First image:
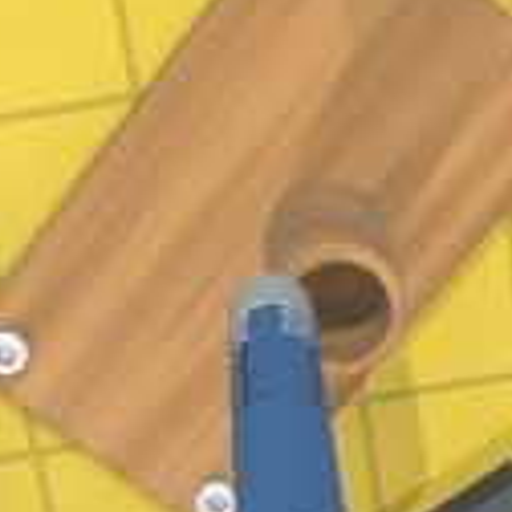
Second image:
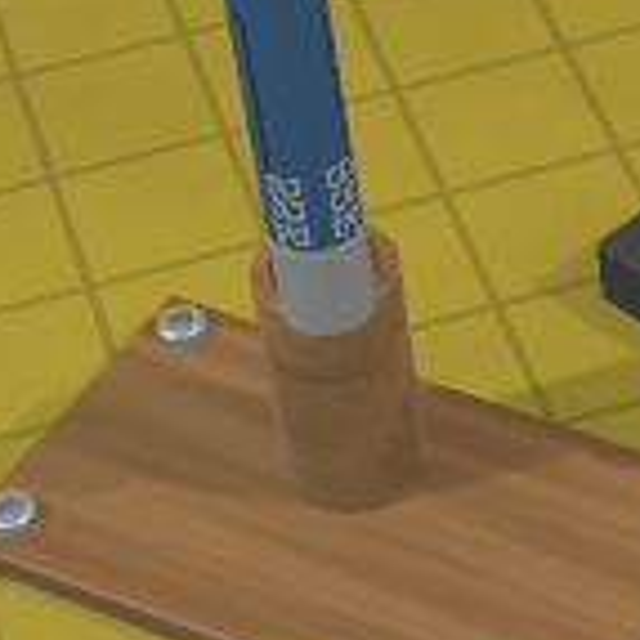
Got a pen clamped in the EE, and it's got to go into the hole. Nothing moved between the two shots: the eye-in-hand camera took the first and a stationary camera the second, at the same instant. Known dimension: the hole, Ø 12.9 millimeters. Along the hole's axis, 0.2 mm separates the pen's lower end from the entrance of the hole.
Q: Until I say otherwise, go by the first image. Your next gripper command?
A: Move the pen 8.1 mm right and 1.3 mm away from the camera. Then slide it straight in.
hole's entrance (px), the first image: (338, 313)
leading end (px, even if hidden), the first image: (270, 313)
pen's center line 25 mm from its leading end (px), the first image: (276, 382)
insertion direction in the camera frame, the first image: [-0.04, -0.45, 0.89]
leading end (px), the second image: (330, 311)
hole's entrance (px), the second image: (323, 264)
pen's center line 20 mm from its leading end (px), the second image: (305, 167)
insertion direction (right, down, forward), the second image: [0.08, 0.70, 0.71]
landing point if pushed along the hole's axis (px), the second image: (330, 312)
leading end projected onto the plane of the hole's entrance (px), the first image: (270, 312)
